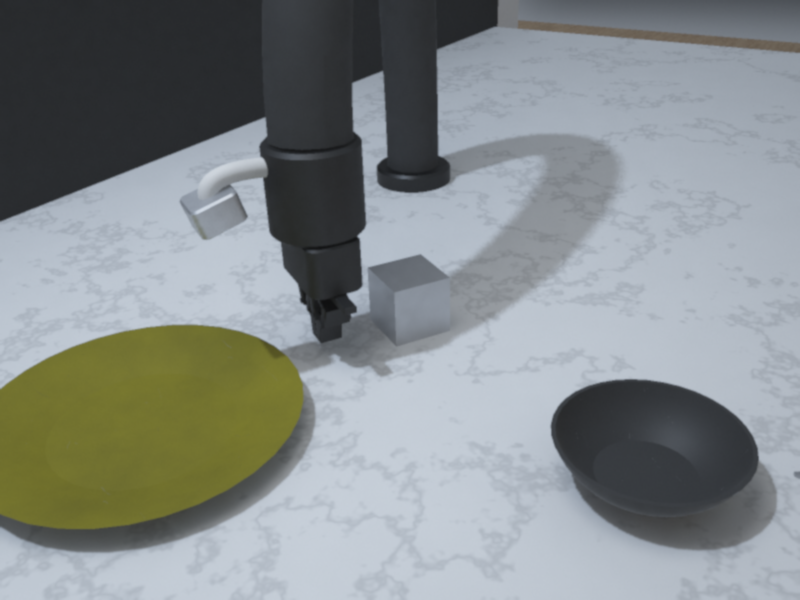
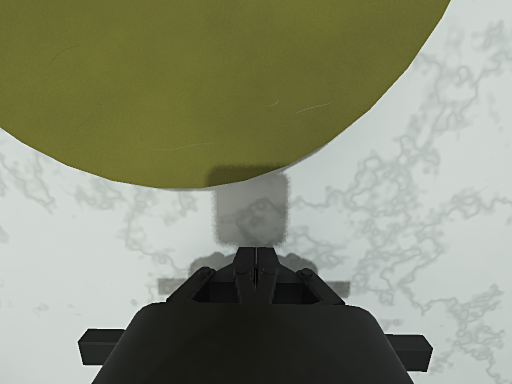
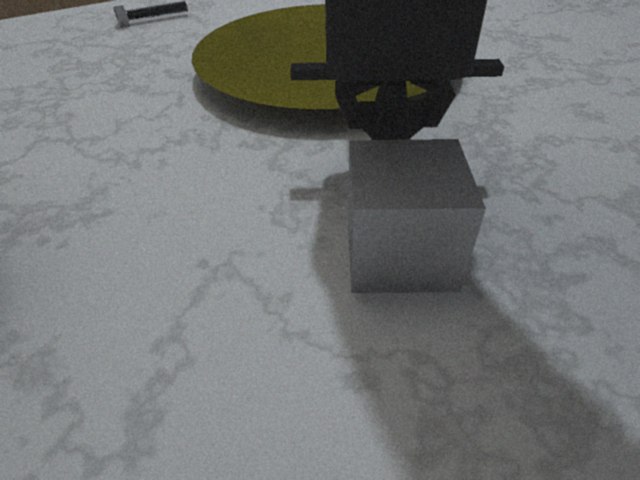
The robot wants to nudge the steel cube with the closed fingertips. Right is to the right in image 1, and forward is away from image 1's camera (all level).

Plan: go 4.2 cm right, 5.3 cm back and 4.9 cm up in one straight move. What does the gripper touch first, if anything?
Nothing
